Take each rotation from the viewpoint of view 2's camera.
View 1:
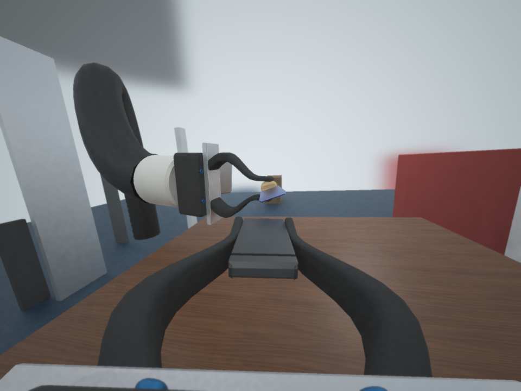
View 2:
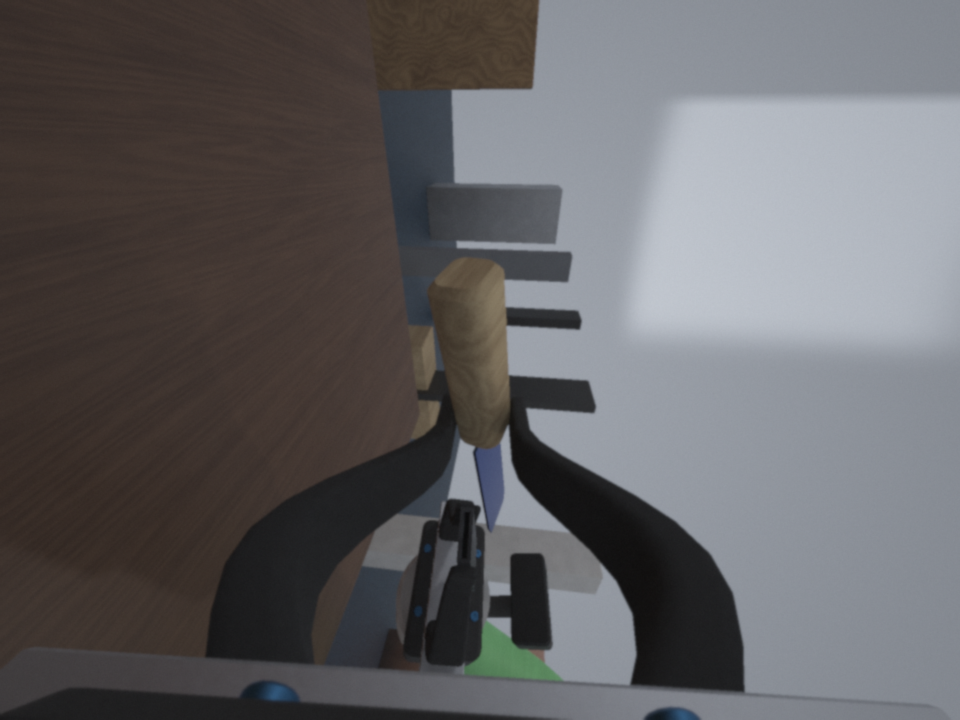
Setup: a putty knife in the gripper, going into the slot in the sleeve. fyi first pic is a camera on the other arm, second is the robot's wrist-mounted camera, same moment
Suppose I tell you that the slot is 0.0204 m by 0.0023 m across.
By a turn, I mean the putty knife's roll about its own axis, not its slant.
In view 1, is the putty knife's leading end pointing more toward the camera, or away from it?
Toward
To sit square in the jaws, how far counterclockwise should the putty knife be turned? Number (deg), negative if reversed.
+20
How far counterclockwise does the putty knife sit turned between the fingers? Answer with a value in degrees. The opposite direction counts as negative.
-20
